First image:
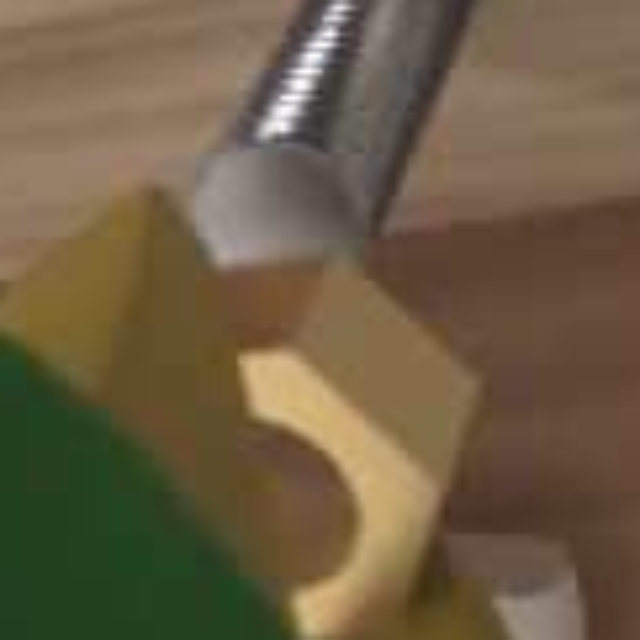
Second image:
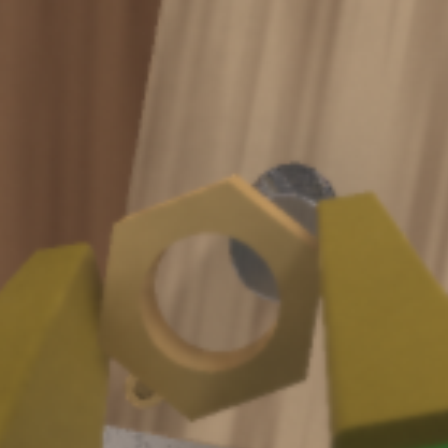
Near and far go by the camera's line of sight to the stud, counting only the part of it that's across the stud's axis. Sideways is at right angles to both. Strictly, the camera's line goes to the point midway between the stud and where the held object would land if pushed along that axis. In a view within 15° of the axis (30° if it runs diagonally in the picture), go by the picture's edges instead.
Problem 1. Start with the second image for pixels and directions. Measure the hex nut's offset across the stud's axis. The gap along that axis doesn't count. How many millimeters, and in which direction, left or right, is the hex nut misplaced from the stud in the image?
5 mm, left
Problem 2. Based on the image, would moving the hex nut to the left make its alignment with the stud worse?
Yes
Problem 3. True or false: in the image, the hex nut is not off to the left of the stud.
False
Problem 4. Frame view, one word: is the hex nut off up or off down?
down
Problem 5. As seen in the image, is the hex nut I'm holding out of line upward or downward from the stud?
downward
